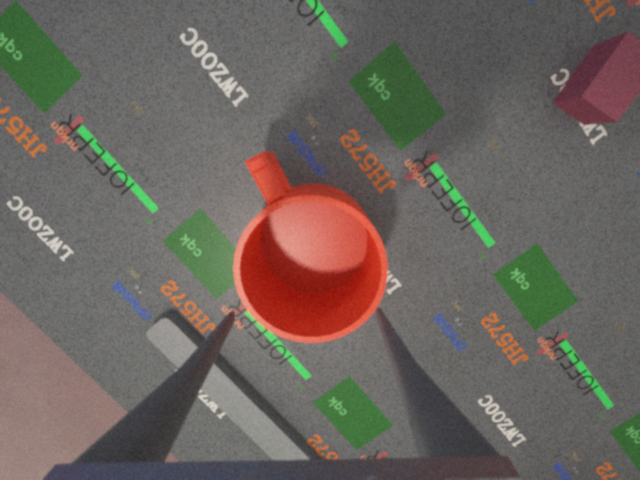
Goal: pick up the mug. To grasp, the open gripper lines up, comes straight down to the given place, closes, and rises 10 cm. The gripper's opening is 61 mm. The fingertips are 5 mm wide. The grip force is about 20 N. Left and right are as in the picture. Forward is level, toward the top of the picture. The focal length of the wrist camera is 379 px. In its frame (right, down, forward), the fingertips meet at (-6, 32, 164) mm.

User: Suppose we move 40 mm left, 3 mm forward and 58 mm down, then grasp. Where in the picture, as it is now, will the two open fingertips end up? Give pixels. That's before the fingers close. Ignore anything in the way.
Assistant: (189, 268) and (293, 265)

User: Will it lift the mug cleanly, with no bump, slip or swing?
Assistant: Yes

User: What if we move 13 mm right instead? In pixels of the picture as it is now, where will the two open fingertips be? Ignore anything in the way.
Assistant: (264, 315) and (405, 312)

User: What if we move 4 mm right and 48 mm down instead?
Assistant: (262, 279) and (372, 276)
